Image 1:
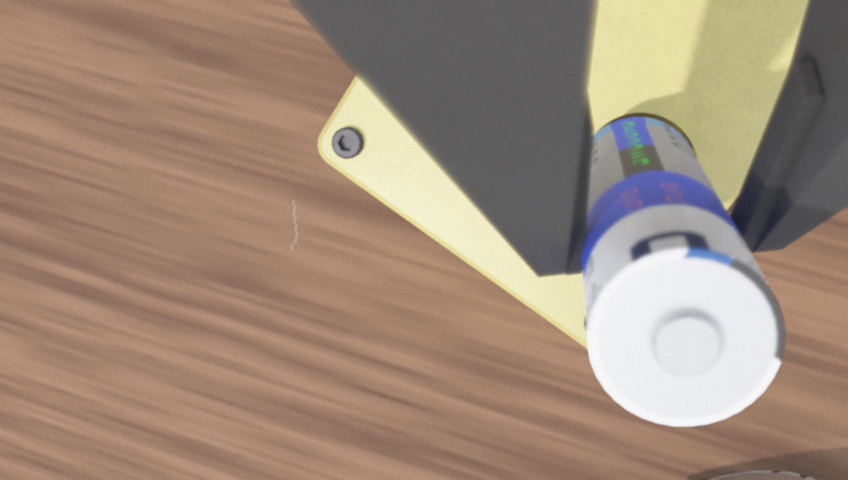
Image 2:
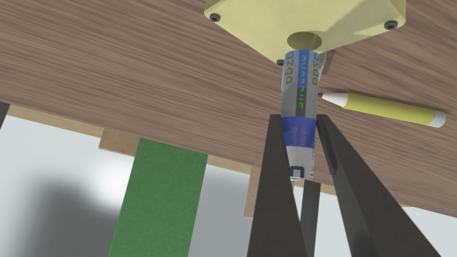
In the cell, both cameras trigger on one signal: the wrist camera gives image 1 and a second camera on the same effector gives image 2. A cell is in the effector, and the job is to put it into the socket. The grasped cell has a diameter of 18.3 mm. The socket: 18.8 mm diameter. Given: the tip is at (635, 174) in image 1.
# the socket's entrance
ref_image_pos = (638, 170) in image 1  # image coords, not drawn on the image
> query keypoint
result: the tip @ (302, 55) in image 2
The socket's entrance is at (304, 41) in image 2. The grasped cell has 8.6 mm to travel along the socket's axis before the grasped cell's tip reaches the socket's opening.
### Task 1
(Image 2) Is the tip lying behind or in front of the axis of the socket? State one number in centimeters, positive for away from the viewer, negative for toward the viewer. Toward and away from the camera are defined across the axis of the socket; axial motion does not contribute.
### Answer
-0.01

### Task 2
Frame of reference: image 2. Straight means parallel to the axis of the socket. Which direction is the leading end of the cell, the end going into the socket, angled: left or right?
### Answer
left

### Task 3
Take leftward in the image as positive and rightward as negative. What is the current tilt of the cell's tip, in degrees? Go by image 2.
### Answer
3.4°

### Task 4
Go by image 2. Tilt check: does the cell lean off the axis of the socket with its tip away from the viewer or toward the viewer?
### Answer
Toward

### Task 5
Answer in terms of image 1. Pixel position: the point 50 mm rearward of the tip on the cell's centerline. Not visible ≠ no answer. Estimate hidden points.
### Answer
(669, 286)

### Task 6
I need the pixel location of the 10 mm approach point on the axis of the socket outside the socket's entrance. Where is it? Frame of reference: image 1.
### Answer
(637, 175)

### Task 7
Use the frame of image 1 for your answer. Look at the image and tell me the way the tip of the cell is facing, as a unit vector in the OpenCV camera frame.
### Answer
[0.13, -0.31, 0.94]

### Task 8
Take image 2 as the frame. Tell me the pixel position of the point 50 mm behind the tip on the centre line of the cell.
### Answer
(296, 148)

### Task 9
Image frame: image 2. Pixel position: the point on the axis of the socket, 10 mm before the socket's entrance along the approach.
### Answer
(302, 57)

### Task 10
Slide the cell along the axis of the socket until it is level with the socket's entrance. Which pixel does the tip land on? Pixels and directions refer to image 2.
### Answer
(303, 41)

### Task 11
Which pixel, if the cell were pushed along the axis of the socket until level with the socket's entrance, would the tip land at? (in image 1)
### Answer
(637, 169)

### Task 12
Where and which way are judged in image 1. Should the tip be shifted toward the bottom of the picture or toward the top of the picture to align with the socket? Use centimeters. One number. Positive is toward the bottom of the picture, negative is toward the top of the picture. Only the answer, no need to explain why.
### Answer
0.00
